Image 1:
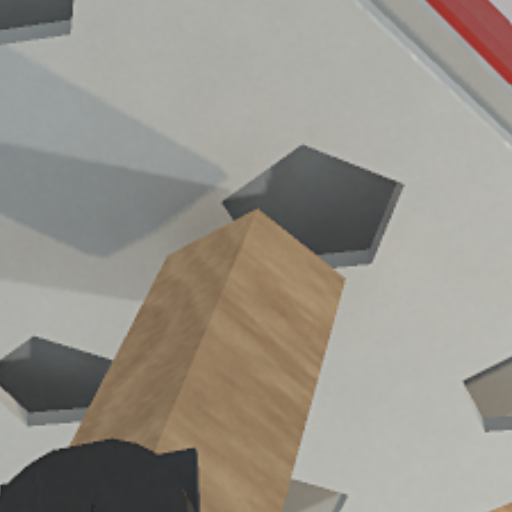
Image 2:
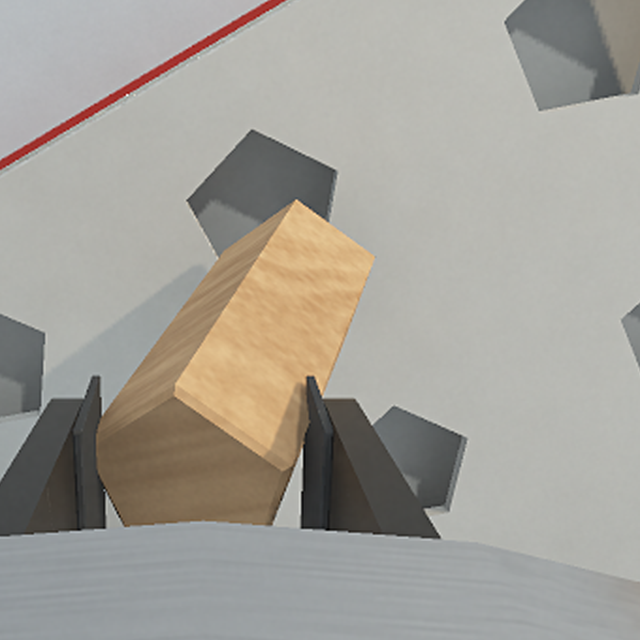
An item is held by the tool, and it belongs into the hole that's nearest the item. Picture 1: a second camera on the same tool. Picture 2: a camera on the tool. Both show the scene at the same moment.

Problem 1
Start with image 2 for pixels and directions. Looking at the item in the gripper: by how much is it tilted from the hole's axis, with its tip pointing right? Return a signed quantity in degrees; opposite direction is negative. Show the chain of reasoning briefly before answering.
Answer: Tip at [299, 275]
50 mm back along its center line: [222, 418]
If it were straight, that would be at [344, 372]
The difference has a component of 117.8 px left
At about 7.35 px/mm, that's 117.8 / 7.35 = 16.0 mm
Its rear end leans asin(16.0 / 50) = 19° that way, so its tip points right
So: +19
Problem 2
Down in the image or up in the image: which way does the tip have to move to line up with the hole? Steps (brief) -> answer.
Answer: Tip at [299, 275], hole at [265, 210]
Gap along the axis ≈ 6.8 mm
Pushed straight in, it lands at [295, 265]
Its miss has a component of 54.9 px down in the image
Scale that way ≈ 5.36 px/mm
Offset = 54.9 / 5.36 = 10.2 mm
So: up
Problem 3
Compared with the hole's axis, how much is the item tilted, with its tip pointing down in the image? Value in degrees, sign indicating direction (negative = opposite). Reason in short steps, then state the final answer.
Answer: Tip at [299, 275]
50 mm back along its center line: [222, 418]
If it were straight, that would be at [344, 372]
The difference has a component of 53.8 px down in the image
At about 6.84 px/mm, that's 53.8 / 6.84 = 7.9 mm
Its rear end leans asin(7.9 / 50) = 9° that way, so its tip points up in the image
So: -9
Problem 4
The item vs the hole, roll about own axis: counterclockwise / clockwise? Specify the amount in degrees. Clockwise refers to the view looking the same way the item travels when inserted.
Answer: clockwise, 7°
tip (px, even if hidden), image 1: [255, 288]
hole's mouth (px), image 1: [310, 217]
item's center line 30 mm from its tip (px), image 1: [209, 405]
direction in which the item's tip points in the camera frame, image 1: [0.28, -0.58, 0.76]
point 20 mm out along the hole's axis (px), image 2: [276, 234]
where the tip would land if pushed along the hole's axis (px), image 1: [253, 255]
